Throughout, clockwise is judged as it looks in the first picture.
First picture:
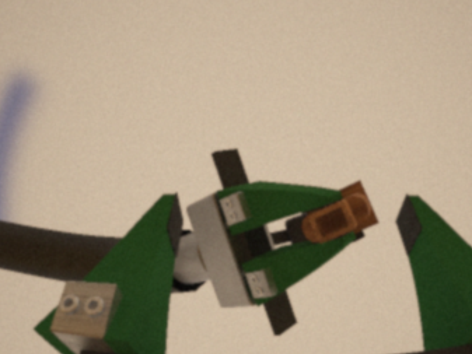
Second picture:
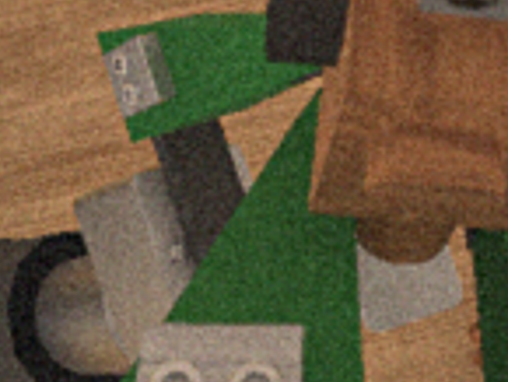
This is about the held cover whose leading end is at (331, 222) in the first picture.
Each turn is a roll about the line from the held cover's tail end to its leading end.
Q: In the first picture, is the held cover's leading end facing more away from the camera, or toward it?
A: Toward

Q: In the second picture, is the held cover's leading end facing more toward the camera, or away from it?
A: Away

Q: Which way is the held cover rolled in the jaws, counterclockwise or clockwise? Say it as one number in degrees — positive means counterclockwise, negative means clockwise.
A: 6
